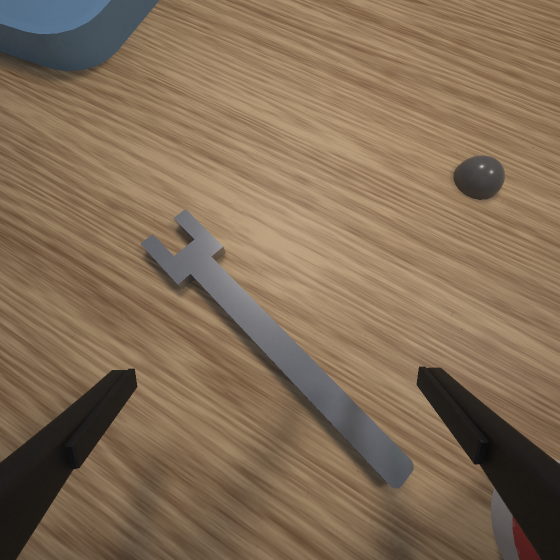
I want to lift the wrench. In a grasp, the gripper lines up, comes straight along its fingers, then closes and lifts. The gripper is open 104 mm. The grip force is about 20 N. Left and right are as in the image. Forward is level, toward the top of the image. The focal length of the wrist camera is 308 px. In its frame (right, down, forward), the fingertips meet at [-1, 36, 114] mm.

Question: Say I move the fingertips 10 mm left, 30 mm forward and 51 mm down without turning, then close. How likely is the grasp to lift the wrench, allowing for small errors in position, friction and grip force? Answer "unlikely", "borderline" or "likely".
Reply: unlikely

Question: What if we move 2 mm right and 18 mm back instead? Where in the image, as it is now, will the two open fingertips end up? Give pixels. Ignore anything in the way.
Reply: [135, 430] and [430, 428]

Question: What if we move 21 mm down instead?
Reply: [157, 378] and [396, 376]

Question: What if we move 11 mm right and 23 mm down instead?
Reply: [183, 378] and [418, 377]

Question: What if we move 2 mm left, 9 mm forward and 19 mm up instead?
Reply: [107, 347] and [431, 345]

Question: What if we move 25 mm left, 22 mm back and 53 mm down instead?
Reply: [125, 425] and [329, 424]

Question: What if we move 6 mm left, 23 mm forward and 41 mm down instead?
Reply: [166, 332] and [365, 331]

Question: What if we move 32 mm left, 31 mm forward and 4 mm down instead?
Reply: [75, 298] and [325, 297]
